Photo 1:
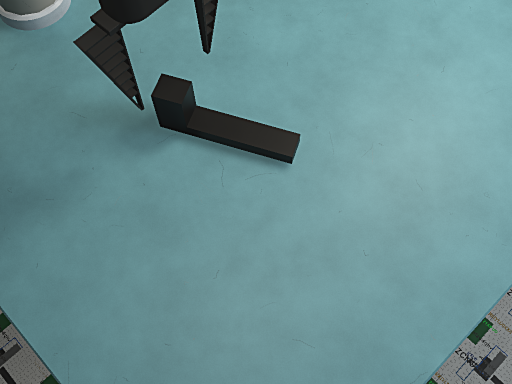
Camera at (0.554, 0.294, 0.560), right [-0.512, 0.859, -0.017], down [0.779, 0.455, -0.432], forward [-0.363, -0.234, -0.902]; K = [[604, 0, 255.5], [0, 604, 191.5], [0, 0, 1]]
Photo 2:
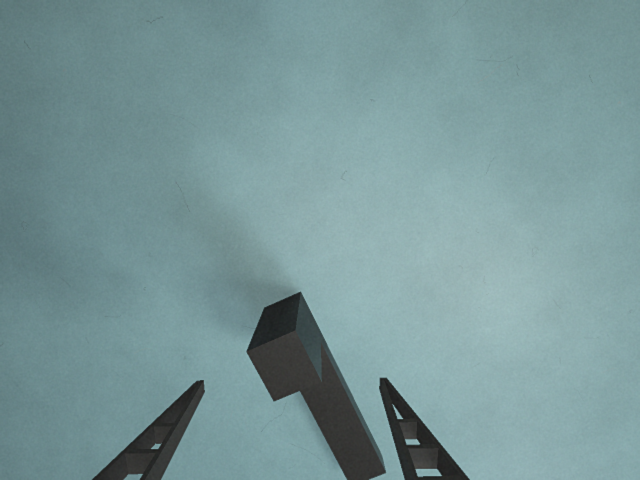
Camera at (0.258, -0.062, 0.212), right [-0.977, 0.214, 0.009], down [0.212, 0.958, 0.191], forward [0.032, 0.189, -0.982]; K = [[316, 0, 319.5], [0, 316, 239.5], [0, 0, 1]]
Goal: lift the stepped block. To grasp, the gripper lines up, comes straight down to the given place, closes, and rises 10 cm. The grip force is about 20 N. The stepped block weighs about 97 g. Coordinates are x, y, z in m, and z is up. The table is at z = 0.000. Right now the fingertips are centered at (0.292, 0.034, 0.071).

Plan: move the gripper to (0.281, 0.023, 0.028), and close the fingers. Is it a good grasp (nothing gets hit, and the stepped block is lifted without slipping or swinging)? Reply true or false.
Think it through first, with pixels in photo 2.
Open fingertips: (240, 322) and (380, 320)
Their height above the table: 0.028 m
Way in: clear.
The fingers overlap it by 0.031 m from their tips.
Width at the pads: 0.031 m
Once gripped, the pads press on it about 10° from head-on.
Weight: about 97 g
Center of mass: (313, 376), 0.048 m horizontally from the middle of where it's gripped
The pads can hold that.
Answer: true
